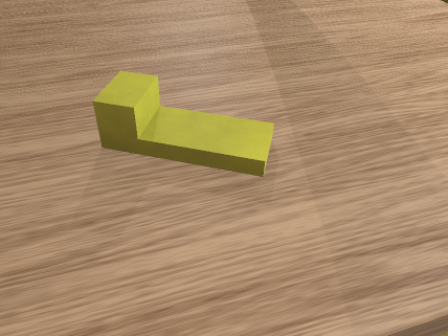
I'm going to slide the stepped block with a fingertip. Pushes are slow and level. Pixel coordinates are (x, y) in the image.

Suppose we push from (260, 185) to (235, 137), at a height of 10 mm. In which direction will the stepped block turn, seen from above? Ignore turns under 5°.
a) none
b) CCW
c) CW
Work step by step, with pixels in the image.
In the image, it goes mostly up.
The center of mass is at (169, 125). Projected to the push's height, it's at (170, 129).
The push's line passes right of the center of mass.
Pushing up, right of the center of mass, turns it counterclockwise.
Answer: b
